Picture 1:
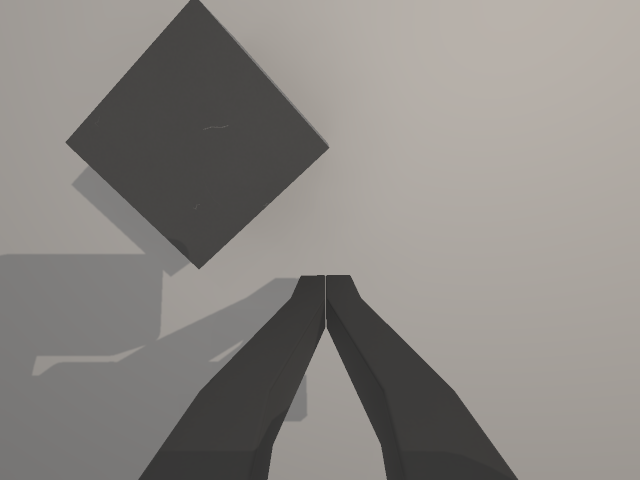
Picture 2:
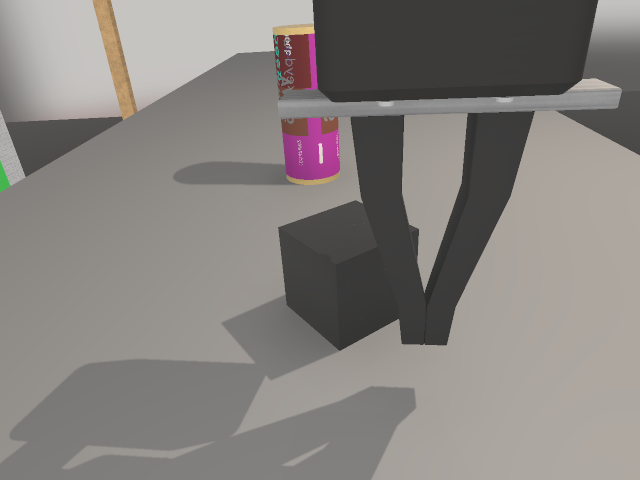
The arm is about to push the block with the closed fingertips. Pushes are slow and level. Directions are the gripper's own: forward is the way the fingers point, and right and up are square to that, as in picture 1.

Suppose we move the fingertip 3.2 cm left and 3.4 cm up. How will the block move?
It slides, and turns clockwise by about 25° (seen from above).

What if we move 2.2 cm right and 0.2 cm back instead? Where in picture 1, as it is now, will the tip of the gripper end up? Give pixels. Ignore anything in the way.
[385, 291]

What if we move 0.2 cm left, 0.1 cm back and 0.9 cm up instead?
[321, 266]

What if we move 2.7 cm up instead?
[325, 217]
